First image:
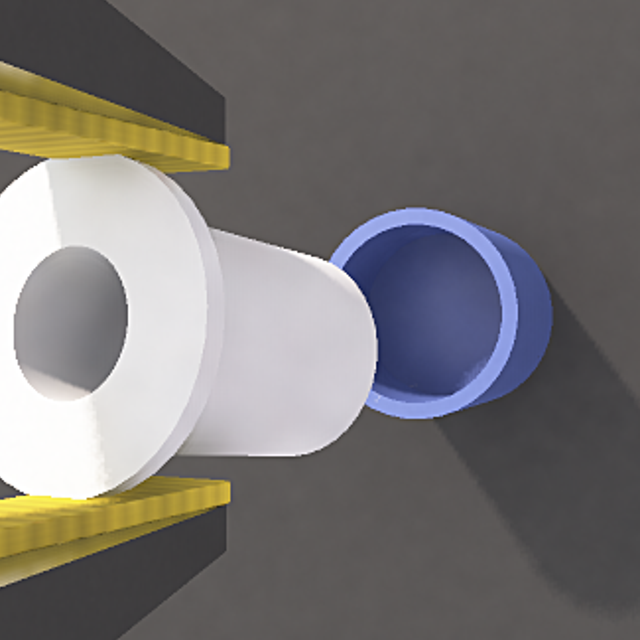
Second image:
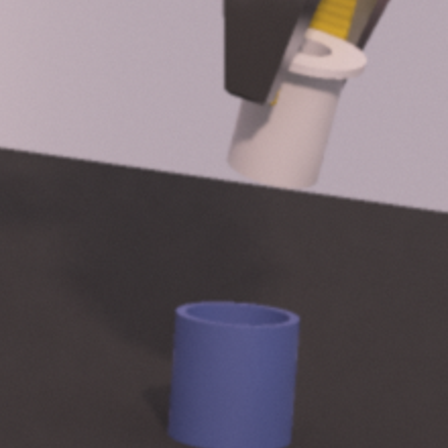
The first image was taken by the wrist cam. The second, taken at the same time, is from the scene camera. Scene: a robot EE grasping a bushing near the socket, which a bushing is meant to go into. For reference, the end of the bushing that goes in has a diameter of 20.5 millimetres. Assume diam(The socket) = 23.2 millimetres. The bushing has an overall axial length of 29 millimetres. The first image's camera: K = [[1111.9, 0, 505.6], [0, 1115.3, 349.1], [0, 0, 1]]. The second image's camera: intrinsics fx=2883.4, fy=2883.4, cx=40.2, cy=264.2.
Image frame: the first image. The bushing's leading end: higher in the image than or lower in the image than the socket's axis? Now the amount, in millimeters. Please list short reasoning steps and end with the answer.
Leading end at x=291, y=355, socket at x=414, y=313
Gap along the axis ≈ 32.4 mm
Pushed straight in, it lands at x=388, y=348
Its miss has a component of 34.7 px toward the bottom of the picture
Scale that way ≈ 7.7 px/mm
Offset = 34.7 / 7.7 = 4.5 mm
Answer: Lower, 4.5 mm
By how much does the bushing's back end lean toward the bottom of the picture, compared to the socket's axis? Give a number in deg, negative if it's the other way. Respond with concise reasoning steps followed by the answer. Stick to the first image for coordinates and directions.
Leading end at x=291, y=355
20 mm back along its center line: x=151, y=335
If it were straight, that would be at x=199, y=361
The difference has a component of 26.4 px toward the top of the picture
At about 11.77 px/mm, that's 26.4 / 11.77 = 2.2 mm
Its back end leans asin(2.2 / 20) = 6° that way, so its leading end points toward the bottom of the picture
Answer: -6
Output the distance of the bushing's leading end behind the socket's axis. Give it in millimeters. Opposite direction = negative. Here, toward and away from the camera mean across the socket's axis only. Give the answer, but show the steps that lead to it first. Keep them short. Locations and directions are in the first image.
The first image: leading end at x=291, y=355, socket at x=414, y=313
The second image: leading end at x=272, y=169, socket at x=237, y=314
Let g be the gap along the axis, d the offset away from the first image's camera, and s the offset downward in the first image
s ≈ 4.5 mm
In the first image it looks 12.3 mm out along the axis: 0.28 g + 0.96 d - 0.05 s = 12.3
In the second image it looks 32.3 mm out along the axis: 0.98 g - 0.08 d + 0.17 s = 32.3
Solving: g = 32.5 mm, d = 3.6 mm
Answer: 3.6
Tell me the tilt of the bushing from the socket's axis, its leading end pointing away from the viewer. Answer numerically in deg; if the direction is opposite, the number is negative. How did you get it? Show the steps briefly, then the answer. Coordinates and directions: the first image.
Leading end at x=291, y=355
20 mm back along its center line: x=151, y=335
If it were straight, that would be at x=199, y=361
The difference has a component of 51.4 px away from the viewer
At about 10.8 px/mm, that's 51.4 / 10.8 = 4.8 mm
Its back end leans asin(4.8 / 20) = 14° that way, so its leading end points toward the viewer
Answer: -14
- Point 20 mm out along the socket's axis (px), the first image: x=364, y=311
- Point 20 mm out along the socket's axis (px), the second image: x=244, y=225
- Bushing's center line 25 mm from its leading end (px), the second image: x=299, y=63
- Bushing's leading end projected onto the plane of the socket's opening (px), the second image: x=261, y=314
